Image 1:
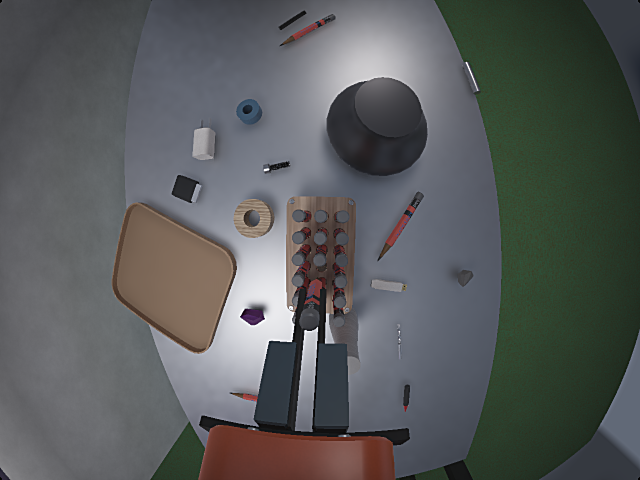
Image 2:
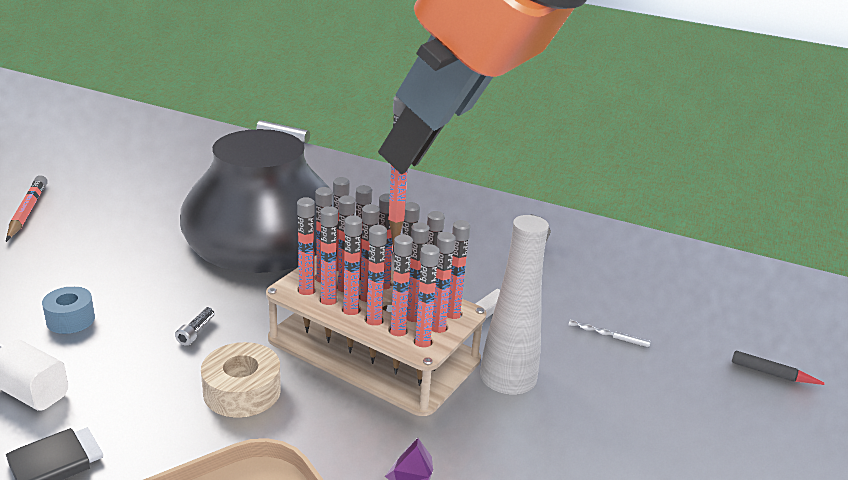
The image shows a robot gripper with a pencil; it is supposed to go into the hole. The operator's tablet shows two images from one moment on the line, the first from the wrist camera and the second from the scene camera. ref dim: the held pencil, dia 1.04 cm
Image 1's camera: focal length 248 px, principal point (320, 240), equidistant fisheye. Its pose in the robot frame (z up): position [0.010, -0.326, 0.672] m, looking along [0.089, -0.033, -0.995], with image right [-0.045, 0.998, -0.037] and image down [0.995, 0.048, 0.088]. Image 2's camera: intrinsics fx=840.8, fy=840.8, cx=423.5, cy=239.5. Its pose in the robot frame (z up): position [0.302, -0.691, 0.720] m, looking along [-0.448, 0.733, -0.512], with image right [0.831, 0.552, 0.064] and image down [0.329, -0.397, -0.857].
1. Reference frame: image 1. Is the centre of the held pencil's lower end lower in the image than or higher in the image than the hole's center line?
lower
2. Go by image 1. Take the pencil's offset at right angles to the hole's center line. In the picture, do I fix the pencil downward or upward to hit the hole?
Fix it upward in the picture.
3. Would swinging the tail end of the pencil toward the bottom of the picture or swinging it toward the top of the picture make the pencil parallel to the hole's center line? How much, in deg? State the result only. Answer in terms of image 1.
0 degrees
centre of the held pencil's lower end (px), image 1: (317, 278)
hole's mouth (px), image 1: (321, 266)
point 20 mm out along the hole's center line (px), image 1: (321, 270)
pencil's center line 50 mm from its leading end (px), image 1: (314, 294)
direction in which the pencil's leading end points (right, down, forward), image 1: [0.04, -0.09, 1.00]
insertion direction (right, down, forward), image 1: [0.04, -0.09, 1.00]
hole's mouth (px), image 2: (390, 306)
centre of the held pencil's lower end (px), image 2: (394, 253)
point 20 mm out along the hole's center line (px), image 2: (392, 279)
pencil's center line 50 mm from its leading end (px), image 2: (398, 178)
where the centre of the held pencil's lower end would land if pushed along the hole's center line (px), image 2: (391, 309)
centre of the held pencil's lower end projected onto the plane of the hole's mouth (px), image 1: (319, 268)
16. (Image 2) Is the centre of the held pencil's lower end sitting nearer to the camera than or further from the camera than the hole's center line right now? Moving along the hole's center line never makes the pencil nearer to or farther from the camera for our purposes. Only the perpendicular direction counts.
nearer
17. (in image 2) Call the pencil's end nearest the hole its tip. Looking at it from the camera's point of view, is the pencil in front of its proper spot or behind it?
front
